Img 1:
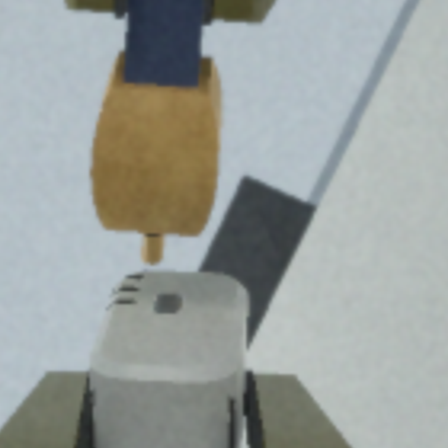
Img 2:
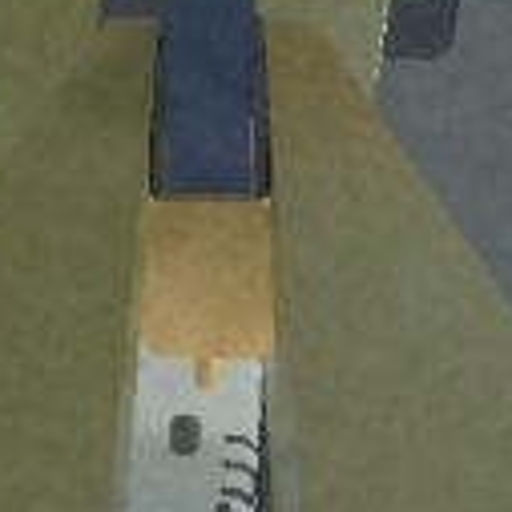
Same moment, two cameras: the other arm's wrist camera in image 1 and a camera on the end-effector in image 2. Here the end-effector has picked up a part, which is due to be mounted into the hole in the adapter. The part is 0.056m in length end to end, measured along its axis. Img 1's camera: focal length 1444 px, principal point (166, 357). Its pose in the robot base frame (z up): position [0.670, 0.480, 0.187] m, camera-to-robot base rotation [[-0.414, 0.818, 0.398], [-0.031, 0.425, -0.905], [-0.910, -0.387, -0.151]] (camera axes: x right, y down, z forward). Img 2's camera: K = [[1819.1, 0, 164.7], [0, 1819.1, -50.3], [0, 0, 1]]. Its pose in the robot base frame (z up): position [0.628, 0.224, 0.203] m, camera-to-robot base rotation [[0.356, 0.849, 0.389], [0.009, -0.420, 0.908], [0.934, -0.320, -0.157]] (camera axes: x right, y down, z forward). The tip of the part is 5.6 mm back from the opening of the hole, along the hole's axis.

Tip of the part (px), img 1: (152, 254)
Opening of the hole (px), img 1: (168, 303)
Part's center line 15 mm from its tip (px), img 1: (160, 109)
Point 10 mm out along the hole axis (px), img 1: (168, 208)
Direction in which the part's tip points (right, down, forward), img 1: [-0.06, 0.85, 0.52]
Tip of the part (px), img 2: (206, 374)
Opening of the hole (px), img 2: (184, 434)
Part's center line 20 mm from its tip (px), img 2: (209, 158)
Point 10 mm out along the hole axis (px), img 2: (192, 338)
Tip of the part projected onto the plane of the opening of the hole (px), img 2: (202, 427)
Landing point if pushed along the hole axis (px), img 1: (152, 306)

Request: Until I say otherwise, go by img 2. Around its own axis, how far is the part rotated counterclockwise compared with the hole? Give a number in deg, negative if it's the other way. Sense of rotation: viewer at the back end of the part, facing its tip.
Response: 3

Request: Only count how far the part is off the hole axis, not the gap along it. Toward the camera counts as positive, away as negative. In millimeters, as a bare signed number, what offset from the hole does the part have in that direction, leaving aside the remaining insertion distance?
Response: -1.1

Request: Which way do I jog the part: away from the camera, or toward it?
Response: toward

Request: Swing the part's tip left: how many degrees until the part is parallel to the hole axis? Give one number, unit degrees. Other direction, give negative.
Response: 4

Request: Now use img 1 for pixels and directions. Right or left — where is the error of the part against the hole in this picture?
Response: Left

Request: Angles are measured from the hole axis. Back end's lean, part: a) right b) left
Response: a
